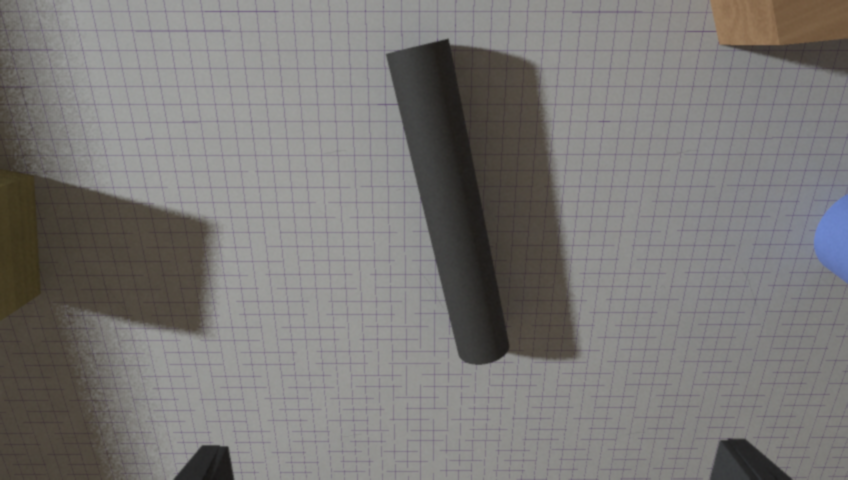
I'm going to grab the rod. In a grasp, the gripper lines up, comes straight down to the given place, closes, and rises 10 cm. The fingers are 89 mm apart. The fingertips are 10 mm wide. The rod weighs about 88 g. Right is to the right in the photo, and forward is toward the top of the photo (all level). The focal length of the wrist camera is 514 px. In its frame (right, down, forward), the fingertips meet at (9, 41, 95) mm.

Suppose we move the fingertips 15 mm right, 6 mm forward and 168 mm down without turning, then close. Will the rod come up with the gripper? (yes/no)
yes
